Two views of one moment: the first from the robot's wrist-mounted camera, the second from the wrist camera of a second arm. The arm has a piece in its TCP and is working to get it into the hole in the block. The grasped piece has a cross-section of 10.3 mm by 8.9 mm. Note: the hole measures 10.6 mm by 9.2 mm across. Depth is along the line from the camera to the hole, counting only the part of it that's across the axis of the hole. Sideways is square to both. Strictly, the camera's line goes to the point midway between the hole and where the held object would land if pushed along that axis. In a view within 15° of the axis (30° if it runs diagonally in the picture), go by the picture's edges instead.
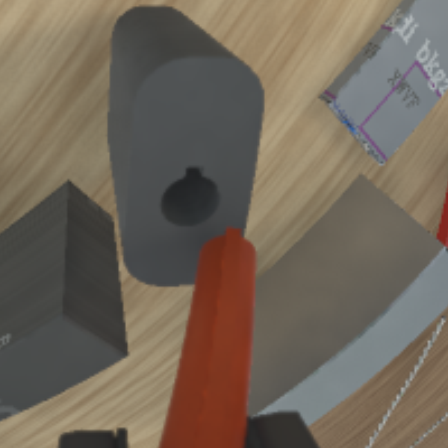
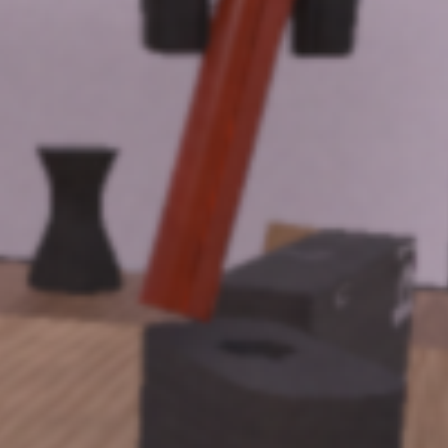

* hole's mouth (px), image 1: [190, 201]
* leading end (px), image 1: [227, 255]
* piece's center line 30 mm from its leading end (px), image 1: [206, 415]
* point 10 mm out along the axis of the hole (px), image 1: [205, 237]
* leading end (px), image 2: [172, 313]
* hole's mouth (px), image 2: [256, 348]
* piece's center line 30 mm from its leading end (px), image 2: [237, 65]
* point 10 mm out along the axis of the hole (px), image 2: [260, 260]
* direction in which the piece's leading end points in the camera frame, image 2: [-0.26, 0.96, 0.05]
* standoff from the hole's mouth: 2.4 mm
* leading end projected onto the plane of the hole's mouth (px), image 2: [172, 334]
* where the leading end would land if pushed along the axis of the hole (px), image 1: [223, 247]
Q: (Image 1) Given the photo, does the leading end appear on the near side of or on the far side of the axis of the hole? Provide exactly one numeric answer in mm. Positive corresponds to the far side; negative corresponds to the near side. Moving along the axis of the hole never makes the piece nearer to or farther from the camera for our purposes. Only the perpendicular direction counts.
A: +11.2
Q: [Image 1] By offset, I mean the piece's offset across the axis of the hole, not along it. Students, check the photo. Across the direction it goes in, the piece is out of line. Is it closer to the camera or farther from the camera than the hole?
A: Farther
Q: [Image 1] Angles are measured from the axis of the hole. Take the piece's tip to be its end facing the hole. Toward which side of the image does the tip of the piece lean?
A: Right
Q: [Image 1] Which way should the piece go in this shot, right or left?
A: It should go left.
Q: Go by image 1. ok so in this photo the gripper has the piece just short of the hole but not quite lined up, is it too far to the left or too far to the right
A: too far to the right
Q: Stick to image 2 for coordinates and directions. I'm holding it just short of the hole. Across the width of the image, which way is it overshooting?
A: To the left.
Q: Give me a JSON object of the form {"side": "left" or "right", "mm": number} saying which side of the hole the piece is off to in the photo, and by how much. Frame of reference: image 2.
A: {"side": "left", "mm": 9.8}
